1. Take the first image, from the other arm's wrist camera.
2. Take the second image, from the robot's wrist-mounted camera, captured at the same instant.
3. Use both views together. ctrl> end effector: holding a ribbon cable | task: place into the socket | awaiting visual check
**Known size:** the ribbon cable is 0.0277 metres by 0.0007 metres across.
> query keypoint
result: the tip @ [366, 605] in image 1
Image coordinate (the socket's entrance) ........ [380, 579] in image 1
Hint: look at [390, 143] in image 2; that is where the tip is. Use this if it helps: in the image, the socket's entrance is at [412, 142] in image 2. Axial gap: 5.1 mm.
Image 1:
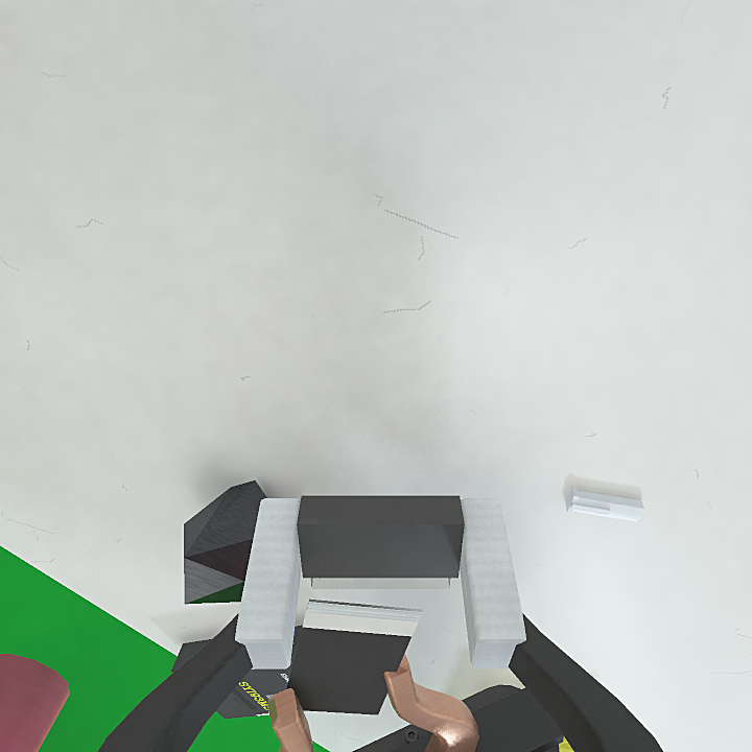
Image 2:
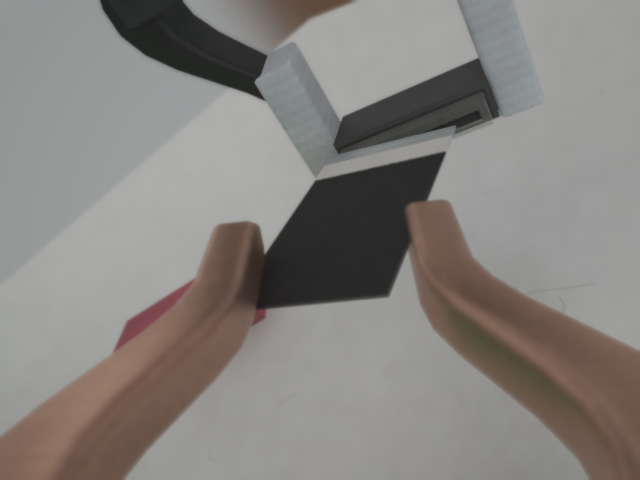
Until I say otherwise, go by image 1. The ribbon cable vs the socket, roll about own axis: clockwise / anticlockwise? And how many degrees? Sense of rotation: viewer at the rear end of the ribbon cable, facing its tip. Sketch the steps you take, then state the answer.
Across its tip, its midline runs from [311, 600] to [420, 610]
Matched to the socket, that would run from [311, 597] to [420, 613]
So it's rolled about 3° clockwise
So: 3° clockwise
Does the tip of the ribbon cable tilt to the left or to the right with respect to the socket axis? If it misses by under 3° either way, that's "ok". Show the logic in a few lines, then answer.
Tip at [366, 605]
30 mm back along its center line: [343, 675]
If it were straight, that would be at [368, 676]
The difference has a component of 25.2 px to the left
At about 3.75 px/mm, that's 25.2 / 3.75 = 6.7 mm
Its rear end leans asin(6.7 / 30) = 13° that way, so its tip points to the right
So: right
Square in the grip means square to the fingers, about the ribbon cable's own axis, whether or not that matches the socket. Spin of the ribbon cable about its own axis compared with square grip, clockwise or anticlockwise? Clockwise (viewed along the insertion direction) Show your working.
Across its tip, its midline runs from [311, 600] to [420, 610]
Square in the fingers, that would run from [313, 616] to [416, 595]
So it's rolled about 18° anticlockwise
So: anticlockwise
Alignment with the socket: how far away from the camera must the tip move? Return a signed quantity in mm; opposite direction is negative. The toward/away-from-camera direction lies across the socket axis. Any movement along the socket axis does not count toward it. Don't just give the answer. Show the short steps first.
Image 1: tip at [366, 605], socket at [380, 579]
Image 2: tip at [390, 143], socket at [412, 142]
Let g be the gap along the axis, d the offset away from image 1's camera, and s the offset to the right in image 1
s ≈ -3.4 mm
In image 1 it looks 6.0 mm out along the axis: 0.61 g - 0.79 d - 0.02 s = 6.0
In image 2 it looks 0.4 mm out along the axis: 0.4 g + 0.83 d - 0.38 s = 0.4
Solving: g = 5.1 mm, d = -3.5 mm
So: 3.5
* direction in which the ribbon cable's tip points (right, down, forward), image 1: [0.22, -0.83, -0.51]
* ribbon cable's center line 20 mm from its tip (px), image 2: [360, 196]
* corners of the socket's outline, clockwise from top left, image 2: [349, 162], [478, 111], [481, 119], [353, 170]
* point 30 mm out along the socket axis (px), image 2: [408, 213]
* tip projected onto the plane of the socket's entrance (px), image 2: [391, 133]
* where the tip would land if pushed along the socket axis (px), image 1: [366, 592]
